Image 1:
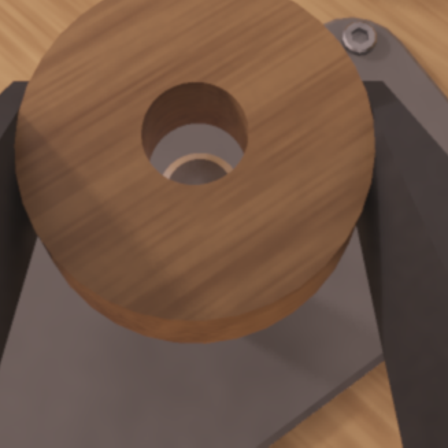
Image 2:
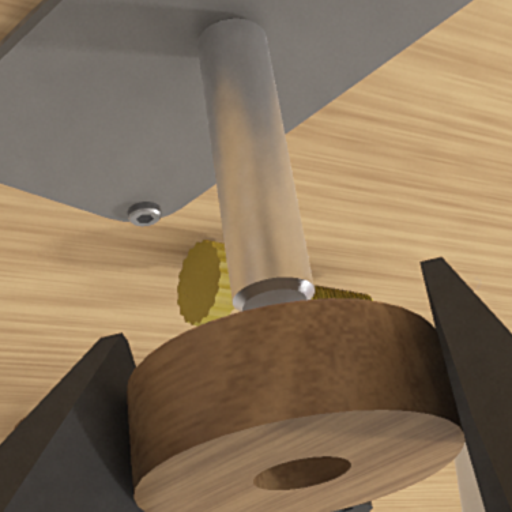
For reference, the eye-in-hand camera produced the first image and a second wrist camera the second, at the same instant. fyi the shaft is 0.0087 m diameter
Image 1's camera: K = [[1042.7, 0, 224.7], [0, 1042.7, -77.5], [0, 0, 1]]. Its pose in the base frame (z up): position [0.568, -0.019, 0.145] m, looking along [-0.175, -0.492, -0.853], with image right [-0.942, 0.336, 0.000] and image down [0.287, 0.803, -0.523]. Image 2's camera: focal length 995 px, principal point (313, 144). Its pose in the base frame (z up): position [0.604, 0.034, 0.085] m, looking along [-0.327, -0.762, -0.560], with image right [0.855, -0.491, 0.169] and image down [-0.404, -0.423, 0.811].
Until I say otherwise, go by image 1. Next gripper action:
It's lined up and straight, so guide it straight on.
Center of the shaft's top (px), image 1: (199, 191)
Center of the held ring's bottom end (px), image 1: (197, 170)
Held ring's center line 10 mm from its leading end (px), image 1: (195, 133)
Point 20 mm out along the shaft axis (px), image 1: (194, 120)
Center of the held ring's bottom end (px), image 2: (285, 369)
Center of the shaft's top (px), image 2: (275, 304)
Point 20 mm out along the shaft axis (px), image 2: (306, 498)
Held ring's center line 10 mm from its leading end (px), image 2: (301, 469)
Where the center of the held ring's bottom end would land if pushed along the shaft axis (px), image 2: (274, 303)
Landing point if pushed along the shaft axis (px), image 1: (199, 193)
